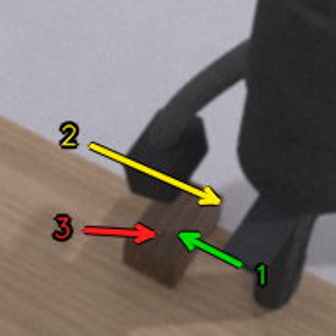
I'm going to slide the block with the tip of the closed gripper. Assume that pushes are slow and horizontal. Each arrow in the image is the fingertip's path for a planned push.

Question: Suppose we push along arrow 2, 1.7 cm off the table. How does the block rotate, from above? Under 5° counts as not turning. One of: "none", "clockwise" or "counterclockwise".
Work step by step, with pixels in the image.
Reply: The push goes from [91, 145] to [216, 201].
In the image, it goes mostly right.
The center of mass is at [173, 229]. Projected to the push's height, it's at [174, 223].
The push's line passes above the center of mass.
Pushing right, above the center of mass, turns it clockwise.
Answer: clockwise
